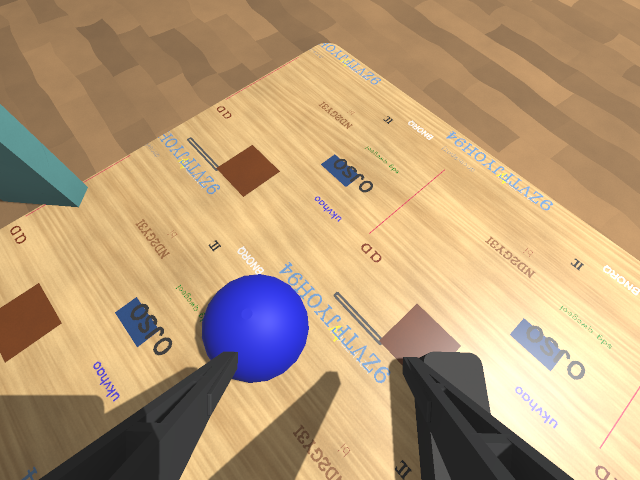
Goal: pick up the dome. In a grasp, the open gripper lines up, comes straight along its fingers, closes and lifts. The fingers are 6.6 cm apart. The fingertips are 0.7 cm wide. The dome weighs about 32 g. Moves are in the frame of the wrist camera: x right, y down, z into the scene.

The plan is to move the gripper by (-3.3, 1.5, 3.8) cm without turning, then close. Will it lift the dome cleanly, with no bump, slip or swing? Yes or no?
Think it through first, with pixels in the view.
Open fingertips: (190, 363) and (319, 367)
Their height above the table: 0.9 cm
Way in: clear.
The fingers overlap it by 0.9 cm from their tips.
They meet a corner or a slope.
That's too steep for friction to hold.
Answer: No

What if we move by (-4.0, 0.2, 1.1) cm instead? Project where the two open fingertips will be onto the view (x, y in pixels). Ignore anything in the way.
(152, 356) and (304, 361)

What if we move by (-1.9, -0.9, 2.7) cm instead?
(211, 322) and (349, 326)

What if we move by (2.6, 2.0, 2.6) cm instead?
(306, 382) and (445, 387)

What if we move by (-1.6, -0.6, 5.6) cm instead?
(233, 315) and (349, 318)

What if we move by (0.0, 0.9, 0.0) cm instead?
(237, 382) and (402, 387)

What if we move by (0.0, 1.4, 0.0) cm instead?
(237, 394) and (402, 399)
